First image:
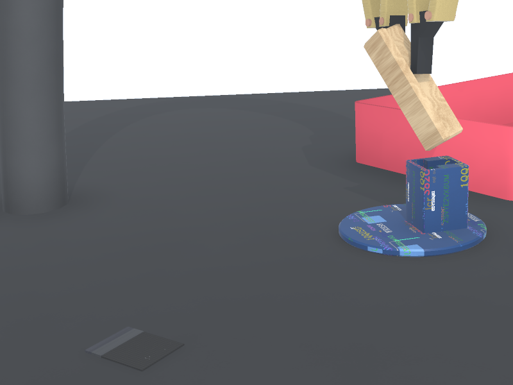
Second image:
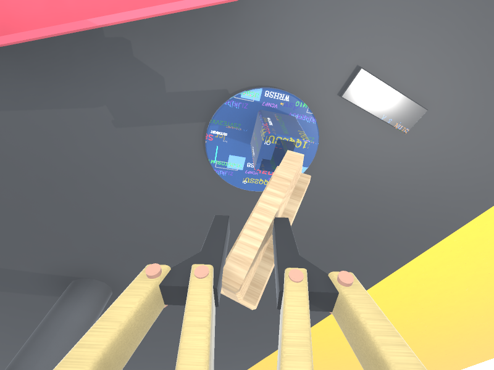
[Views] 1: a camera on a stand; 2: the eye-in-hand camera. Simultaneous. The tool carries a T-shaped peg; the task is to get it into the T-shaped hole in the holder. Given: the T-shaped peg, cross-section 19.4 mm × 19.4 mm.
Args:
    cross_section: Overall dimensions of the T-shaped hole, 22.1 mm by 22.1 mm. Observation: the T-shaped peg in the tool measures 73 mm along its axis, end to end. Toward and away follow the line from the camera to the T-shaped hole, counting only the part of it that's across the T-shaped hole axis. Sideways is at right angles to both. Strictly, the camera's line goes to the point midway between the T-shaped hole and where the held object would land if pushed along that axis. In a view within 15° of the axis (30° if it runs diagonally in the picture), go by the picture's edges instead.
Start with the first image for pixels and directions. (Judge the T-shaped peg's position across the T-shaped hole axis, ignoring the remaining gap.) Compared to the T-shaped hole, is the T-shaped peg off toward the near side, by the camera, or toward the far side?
Toward the near side, 1.4 mm.

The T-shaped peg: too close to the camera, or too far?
Too close

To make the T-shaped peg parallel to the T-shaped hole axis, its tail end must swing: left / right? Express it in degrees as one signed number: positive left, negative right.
-31

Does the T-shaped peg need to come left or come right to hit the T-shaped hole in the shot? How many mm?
Left, 5.9 mm

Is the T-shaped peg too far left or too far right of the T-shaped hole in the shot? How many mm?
Right, 5.9 mm

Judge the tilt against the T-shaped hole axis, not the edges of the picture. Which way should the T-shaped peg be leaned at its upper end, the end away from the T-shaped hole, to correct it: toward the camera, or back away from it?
Toward the camera

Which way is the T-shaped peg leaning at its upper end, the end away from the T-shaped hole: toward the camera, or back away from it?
Back away from it

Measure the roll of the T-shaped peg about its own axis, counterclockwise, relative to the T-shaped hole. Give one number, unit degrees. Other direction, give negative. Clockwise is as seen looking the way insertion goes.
14
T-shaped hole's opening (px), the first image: (436, 162)
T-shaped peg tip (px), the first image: (447, 140)
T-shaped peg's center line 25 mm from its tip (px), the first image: (425, 102)
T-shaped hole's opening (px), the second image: (281, 157)
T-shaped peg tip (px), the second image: (295, 163)
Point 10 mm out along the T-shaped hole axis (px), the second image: (284, 166)
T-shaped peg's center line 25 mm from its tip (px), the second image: (277, 198)
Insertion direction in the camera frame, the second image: [-0.06, -0.59, 0.80]
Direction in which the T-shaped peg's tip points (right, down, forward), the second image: [0.44, -0.72, 0.54]
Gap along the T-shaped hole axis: 13.7 mm
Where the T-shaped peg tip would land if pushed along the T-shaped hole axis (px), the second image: (290, 151)
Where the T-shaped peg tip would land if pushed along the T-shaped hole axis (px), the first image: (447, 163)
